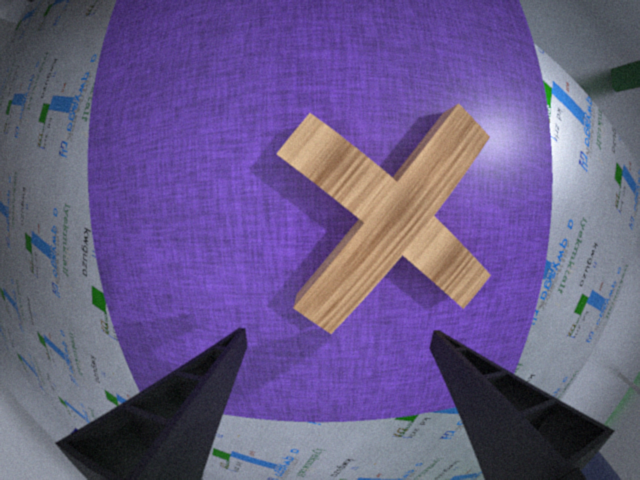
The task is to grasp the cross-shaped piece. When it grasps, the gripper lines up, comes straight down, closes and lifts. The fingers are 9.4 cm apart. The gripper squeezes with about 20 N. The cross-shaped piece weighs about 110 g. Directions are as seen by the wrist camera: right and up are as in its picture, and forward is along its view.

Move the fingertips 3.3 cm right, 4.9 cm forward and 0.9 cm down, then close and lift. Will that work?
No.
